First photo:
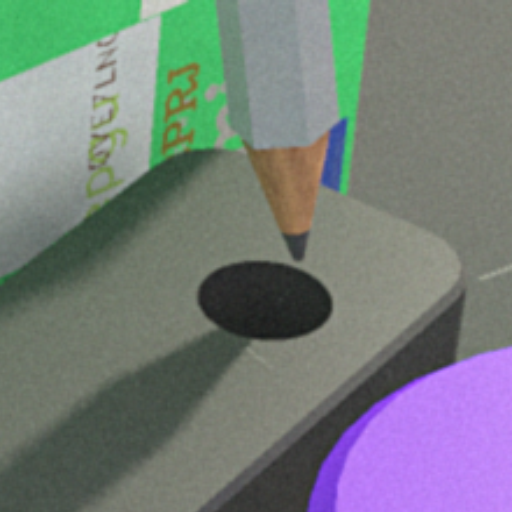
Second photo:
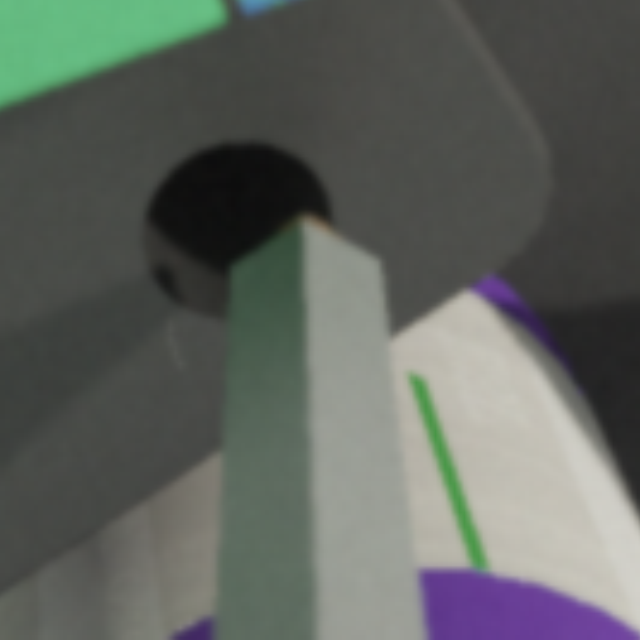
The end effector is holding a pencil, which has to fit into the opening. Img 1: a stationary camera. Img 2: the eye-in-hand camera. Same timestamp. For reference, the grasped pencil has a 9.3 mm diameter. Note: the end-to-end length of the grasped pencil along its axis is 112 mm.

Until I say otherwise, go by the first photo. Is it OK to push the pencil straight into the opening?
No. Swing the pencil's tail end 11 deg to the right and 4 deg toward the viewer, pivoting on its leading end. Move the pencil 2 mm to the left and 3 mm toward the viewer. Then guide it straight in.
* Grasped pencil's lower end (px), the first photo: [298, 259]
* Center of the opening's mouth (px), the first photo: [265, 300]
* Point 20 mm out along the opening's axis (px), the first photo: [285, 103]
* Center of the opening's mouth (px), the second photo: [238, 230]
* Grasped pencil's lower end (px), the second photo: [304, 220]
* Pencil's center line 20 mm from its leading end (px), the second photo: [309, 357]
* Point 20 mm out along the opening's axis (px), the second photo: [281, 419]
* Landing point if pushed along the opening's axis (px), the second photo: [298, 201]
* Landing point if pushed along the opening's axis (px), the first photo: [296, 281]
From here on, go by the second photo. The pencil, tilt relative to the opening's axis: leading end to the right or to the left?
Right
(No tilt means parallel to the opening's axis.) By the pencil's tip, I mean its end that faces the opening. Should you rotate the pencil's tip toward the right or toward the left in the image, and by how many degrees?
Toward the left, 5°
